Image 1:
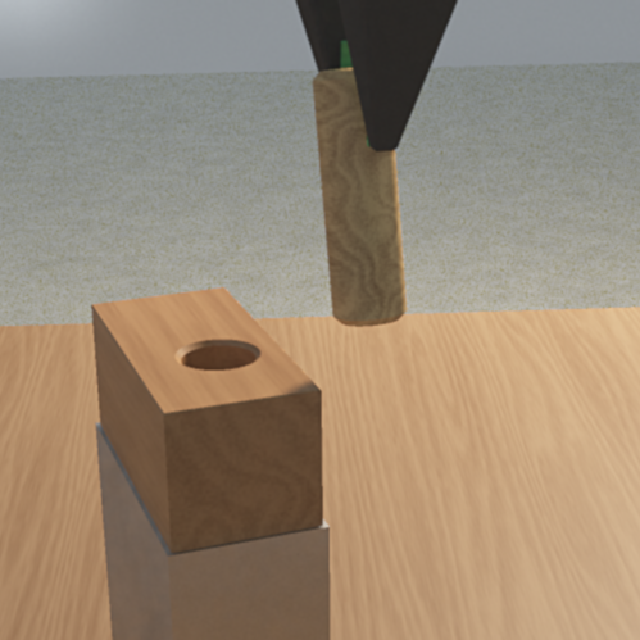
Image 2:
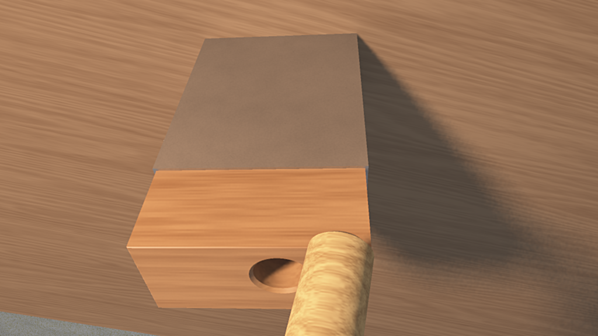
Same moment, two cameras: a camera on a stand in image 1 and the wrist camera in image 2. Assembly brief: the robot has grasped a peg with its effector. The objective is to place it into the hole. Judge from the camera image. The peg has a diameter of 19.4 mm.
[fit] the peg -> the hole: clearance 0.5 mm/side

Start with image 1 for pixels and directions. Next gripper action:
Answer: Tilt the peg's rear end 4° to the right and 9° nearer to the camera, pivoting on its leading end. Move the peg 40.5 mm to the left and 10.1 mm further from the camera. Then guide it straight in.
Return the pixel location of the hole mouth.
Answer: (218, 354)
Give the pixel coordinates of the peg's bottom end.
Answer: (370, 320)
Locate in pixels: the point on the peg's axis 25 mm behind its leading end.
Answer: (362, 224)
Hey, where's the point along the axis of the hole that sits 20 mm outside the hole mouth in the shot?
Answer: (215, 284)
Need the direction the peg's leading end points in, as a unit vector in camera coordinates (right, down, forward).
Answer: [0.09, 0.97, 0.23]
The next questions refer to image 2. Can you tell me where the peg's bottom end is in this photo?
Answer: (341, 247)
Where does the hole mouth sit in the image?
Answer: (280, 276)
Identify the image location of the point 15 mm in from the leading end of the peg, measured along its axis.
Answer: (333, 291)
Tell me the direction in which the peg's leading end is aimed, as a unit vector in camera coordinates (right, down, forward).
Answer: [0.22, -0.69, 0.69]
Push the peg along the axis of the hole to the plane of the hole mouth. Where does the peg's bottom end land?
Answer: (341, 214)
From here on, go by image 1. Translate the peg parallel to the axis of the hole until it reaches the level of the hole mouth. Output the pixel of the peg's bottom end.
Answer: (370, 365)
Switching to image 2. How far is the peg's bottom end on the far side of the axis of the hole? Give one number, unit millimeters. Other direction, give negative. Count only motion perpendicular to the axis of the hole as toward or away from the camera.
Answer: -36.7
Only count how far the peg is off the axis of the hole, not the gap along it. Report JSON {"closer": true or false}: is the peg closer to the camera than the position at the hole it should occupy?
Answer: {"closer": true}
